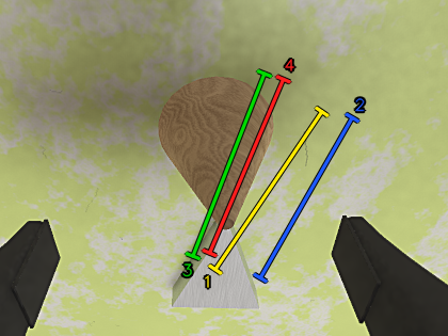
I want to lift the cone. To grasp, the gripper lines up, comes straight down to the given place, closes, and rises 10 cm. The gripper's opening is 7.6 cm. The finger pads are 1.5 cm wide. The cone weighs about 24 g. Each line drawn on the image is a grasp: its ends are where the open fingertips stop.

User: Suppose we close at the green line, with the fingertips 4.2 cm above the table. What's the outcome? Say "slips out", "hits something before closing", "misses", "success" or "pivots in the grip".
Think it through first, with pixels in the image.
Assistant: Open fingertips: (192, 256) and (264, 73)
Way in: clear.
The fingers overlap it by 1.4 cm from their tips.
Width at the pads: 1.5 cm
Once gripped, the pads press on it about 20° from head-on.
Weight: about 24 g
Center of mass: (218, 150), 0.1 cm horizontally from the middle of where it's gripped
The pads can hold that.
Answer: success
